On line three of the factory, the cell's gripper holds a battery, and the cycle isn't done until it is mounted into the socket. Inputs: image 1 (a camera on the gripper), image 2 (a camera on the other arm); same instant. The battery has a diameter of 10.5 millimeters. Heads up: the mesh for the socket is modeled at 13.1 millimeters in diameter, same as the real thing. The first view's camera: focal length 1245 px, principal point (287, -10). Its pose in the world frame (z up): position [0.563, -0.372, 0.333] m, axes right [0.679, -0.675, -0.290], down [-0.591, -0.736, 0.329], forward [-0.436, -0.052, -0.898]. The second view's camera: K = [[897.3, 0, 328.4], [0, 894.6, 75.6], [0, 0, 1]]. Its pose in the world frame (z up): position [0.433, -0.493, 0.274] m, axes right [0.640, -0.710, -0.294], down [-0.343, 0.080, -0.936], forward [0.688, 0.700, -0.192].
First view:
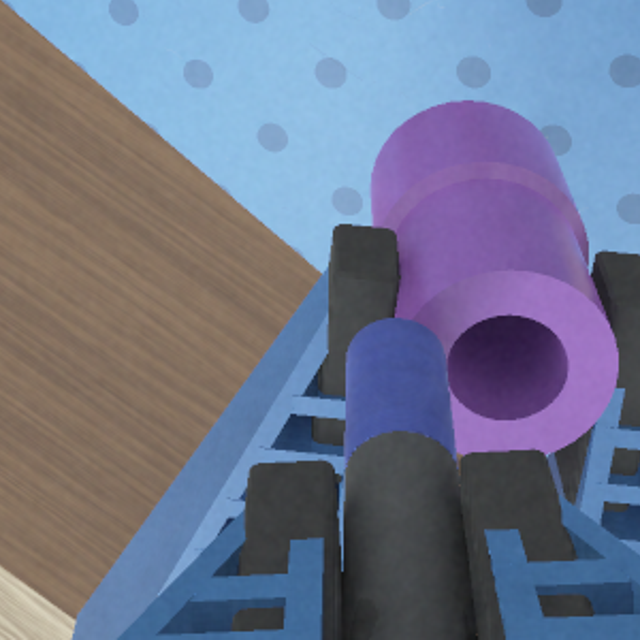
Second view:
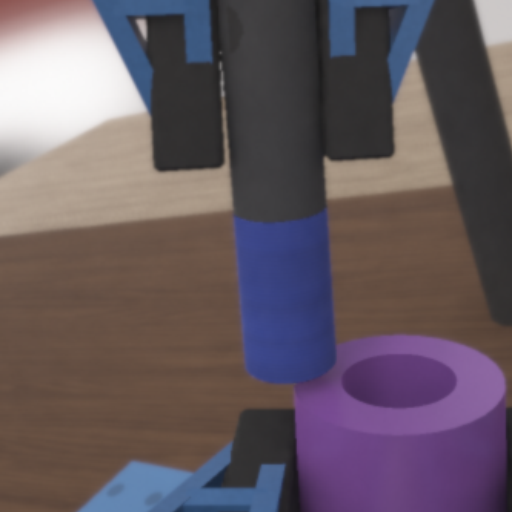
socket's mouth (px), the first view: (507, 368)
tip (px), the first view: (395, 358)
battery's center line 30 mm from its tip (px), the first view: (406, 572)
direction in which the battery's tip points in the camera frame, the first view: [0.05, -0.31, 0.95]
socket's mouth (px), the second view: (398, 379)
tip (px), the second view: (291, 363)
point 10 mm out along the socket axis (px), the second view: (396, 294)
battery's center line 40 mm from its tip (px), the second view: (266, 16)
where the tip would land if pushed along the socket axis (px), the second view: (291, 377)
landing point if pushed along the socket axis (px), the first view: (395, 349)
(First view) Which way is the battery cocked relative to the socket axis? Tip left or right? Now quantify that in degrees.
right, 1 deg
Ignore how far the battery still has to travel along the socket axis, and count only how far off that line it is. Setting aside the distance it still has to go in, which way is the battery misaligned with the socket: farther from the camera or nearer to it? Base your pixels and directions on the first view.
Nearer
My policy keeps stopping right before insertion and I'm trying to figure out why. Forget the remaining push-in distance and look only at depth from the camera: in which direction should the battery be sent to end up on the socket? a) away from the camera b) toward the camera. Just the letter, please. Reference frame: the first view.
a
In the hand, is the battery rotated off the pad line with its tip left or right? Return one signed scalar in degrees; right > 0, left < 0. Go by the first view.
2
